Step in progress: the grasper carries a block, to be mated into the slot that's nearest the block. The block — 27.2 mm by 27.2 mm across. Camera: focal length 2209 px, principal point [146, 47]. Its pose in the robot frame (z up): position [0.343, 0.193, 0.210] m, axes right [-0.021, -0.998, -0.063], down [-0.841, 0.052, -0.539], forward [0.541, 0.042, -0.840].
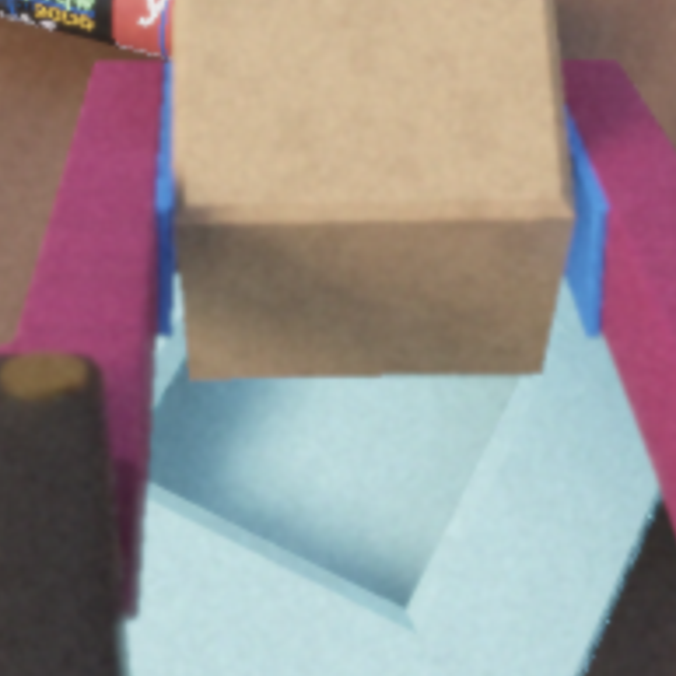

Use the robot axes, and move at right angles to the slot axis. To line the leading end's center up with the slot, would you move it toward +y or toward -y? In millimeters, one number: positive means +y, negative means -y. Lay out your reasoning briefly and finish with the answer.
Move to the right ≈ -2.0 mm, along [-0.09, -1.00, 0.00]
Move further from the camera ≈ -0.2 mm, along [1.00, -0.09, 0.00]
y: -2.0 × -1.0 + -0.2 × -0.09 = 2.0 mm
Answer: 2.0

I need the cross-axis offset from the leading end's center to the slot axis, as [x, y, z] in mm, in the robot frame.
[0.0, 2.0, 0.0]

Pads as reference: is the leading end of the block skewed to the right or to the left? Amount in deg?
right, 2°

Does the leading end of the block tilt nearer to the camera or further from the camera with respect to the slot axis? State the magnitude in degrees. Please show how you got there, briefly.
If it were straight, the block would be seen about 28° from end-on
It's seen about 28° from end-on
Its tail end leans 28 - 28 = 0°
Answer: 0°

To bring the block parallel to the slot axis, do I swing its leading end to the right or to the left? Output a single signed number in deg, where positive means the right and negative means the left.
0

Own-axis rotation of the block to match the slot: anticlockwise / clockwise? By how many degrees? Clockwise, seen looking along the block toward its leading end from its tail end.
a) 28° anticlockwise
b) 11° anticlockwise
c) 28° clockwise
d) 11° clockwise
c

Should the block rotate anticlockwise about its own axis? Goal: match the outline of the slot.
no

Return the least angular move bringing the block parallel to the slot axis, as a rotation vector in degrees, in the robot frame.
[0, 0, 0]

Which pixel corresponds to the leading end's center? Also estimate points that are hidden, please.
[358, 227]

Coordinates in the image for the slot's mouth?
[331, 397]

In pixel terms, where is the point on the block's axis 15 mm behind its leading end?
[362, 134]

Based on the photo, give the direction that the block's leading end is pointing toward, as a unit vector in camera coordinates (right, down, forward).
[0.06, 0.54, 0.84]

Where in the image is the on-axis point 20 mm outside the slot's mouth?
[332, 303]

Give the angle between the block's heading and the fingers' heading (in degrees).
51°

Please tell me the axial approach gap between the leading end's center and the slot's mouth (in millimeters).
33.7 mm

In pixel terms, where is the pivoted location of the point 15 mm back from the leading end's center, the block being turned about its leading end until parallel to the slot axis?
[362, 134]

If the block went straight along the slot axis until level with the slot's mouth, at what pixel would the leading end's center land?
[352, 396]

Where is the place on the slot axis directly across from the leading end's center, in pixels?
[334, 229]
